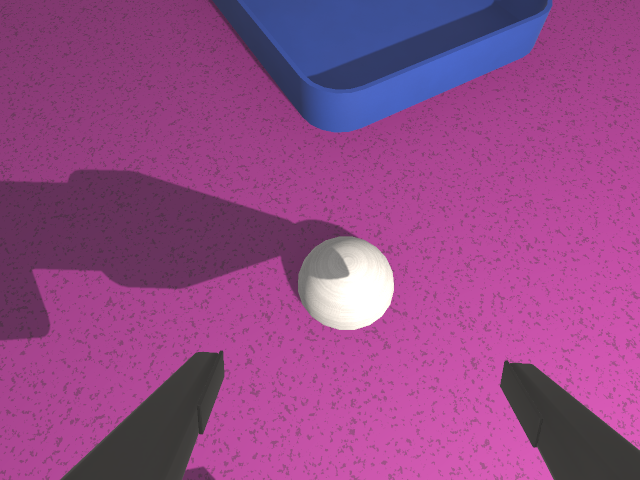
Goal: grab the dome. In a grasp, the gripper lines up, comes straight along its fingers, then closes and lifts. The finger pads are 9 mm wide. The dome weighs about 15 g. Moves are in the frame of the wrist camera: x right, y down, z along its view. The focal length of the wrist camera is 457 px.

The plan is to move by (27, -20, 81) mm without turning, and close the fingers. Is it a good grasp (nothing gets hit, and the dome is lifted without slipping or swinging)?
No
